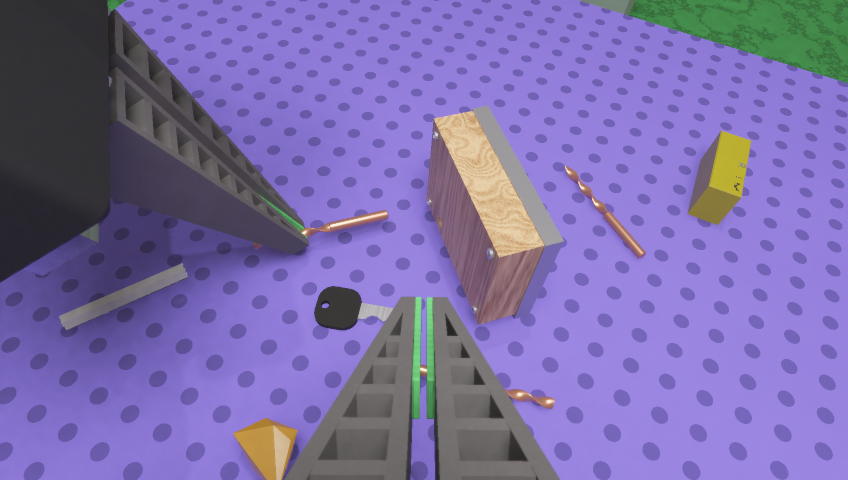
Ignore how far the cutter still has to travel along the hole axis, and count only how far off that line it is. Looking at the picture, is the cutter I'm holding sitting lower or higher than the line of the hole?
higher
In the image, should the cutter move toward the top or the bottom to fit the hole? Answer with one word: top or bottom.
bottom
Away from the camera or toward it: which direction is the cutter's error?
Away from the camera.
